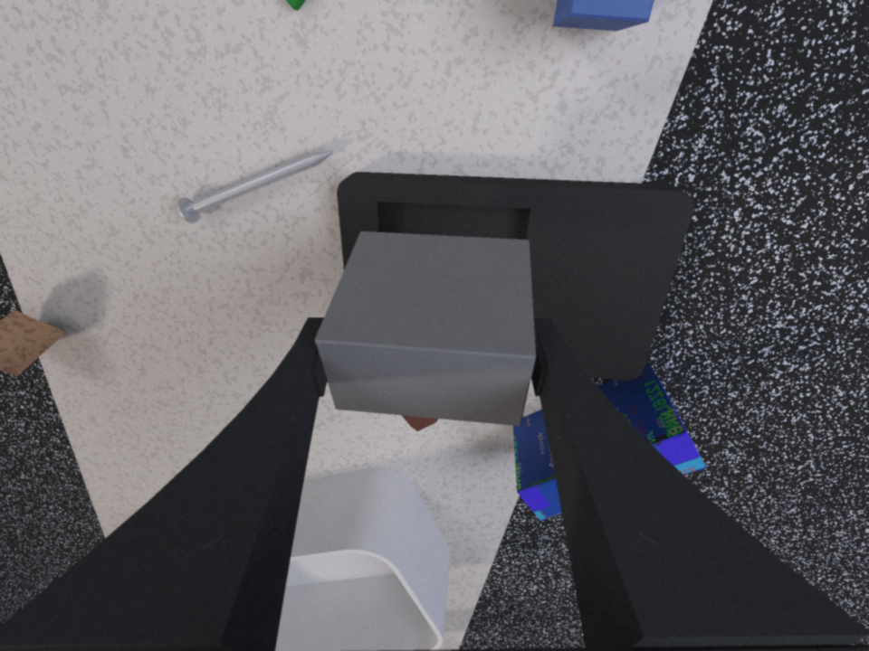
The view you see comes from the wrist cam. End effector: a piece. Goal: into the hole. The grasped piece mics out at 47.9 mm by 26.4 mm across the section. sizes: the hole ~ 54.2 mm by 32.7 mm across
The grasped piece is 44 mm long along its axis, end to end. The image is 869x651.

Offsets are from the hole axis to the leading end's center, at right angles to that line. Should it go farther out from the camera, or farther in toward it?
Farther out from the camera, 4.4 mm.
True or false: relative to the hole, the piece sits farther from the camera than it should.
False
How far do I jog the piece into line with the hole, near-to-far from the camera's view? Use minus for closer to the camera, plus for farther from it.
+4.4 mm
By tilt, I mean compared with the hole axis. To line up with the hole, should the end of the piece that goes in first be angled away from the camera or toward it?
away
